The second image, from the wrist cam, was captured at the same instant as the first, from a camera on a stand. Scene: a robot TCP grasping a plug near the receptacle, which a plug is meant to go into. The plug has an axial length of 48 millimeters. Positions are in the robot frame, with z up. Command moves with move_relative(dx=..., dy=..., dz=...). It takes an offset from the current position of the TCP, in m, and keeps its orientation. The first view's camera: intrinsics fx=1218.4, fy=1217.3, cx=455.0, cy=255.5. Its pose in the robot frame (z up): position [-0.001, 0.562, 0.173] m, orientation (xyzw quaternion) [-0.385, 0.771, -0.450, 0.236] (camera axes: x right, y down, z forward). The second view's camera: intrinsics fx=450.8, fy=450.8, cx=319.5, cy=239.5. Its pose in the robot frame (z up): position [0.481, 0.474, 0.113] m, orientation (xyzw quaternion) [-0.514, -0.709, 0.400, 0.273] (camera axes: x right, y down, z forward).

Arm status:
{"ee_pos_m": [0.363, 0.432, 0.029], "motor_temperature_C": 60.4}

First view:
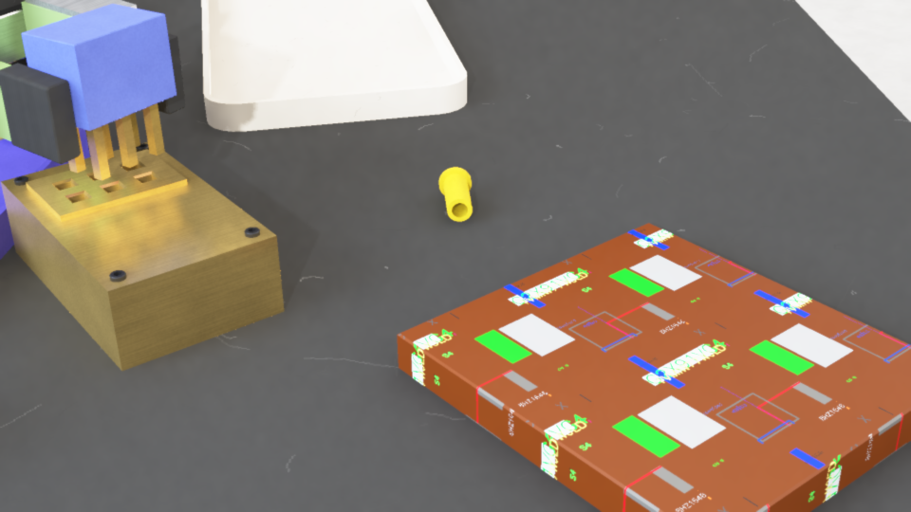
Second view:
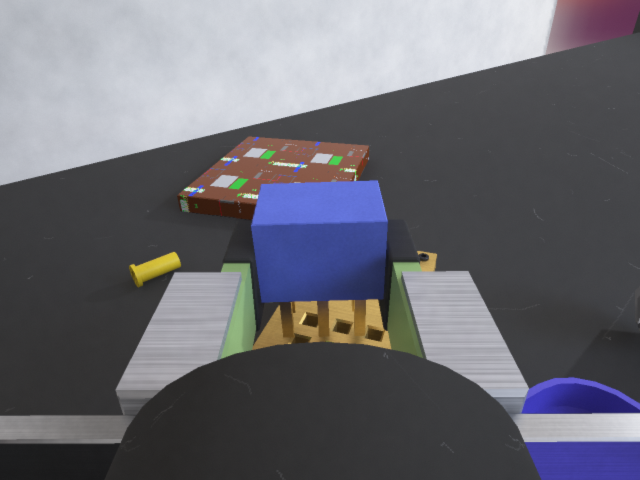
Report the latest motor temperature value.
60.4 C
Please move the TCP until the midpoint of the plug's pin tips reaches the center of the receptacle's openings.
move_relative(dx=0.001, dy=0.005, dz=-0.006)
